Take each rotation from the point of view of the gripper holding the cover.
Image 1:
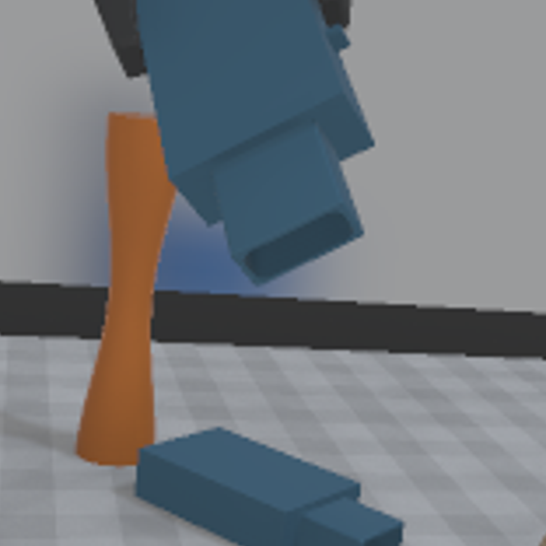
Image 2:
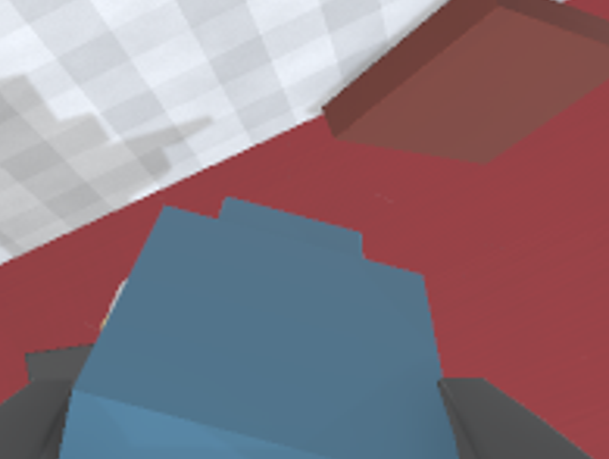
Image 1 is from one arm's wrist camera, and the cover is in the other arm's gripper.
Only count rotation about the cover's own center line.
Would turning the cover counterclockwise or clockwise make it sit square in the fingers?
Counterclockwise
